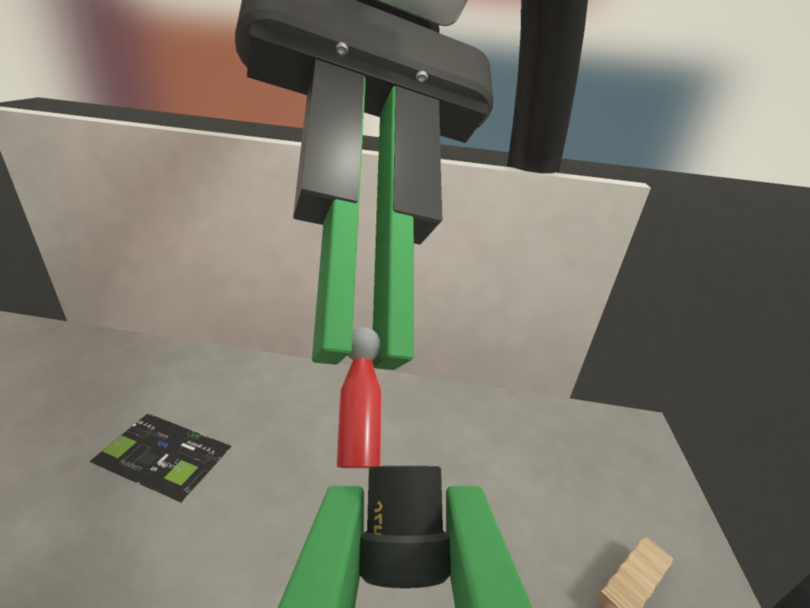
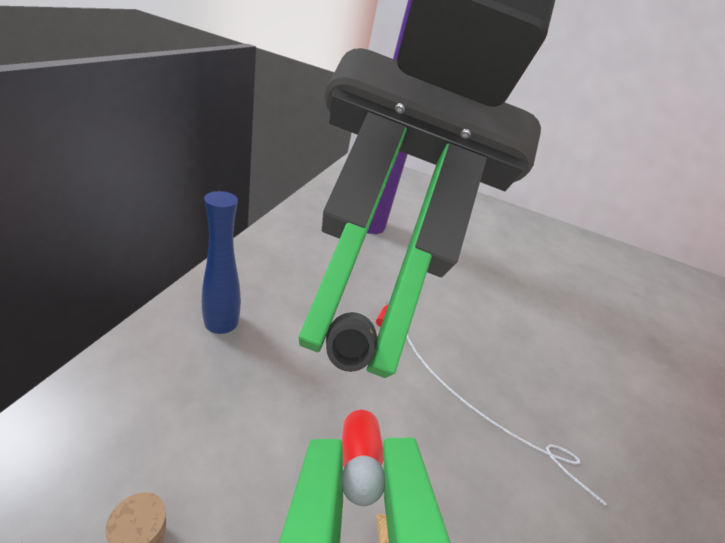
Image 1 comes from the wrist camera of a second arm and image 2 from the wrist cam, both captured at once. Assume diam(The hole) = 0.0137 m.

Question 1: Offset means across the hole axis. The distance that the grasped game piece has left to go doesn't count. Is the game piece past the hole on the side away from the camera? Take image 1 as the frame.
Yes
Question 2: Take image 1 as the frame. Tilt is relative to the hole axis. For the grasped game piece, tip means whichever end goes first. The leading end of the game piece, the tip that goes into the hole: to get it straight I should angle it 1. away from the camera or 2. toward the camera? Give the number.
2
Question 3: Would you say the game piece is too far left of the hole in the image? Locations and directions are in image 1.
Yes
